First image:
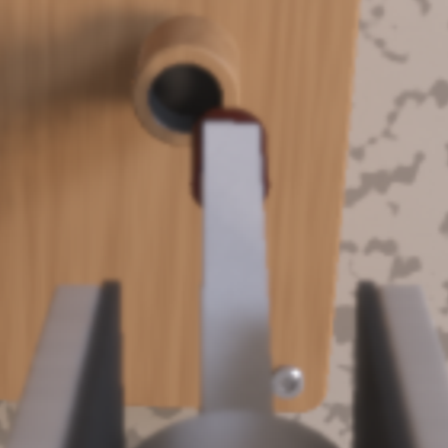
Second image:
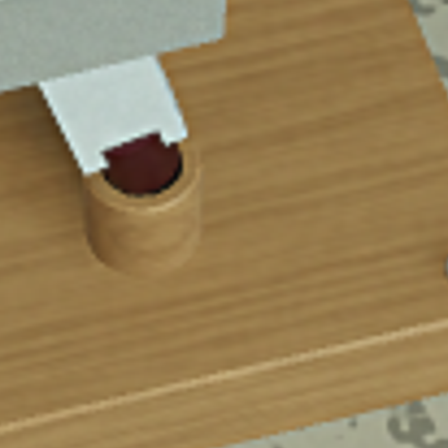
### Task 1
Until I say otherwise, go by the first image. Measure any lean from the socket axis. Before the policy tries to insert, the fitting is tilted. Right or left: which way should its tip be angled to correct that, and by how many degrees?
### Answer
Right, 2 degrees

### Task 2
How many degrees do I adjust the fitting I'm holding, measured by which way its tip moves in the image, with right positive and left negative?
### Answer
2°

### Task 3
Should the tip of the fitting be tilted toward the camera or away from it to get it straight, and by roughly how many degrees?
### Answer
Away from the camera, 13°

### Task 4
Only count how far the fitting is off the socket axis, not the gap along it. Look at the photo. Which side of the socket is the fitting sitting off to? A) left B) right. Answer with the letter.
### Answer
B

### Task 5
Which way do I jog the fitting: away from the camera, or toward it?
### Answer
toward

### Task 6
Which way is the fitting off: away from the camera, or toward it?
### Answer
away

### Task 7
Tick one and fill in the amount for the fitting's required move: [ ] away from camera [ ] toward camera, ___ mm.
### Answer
Toward camera, 1 mm
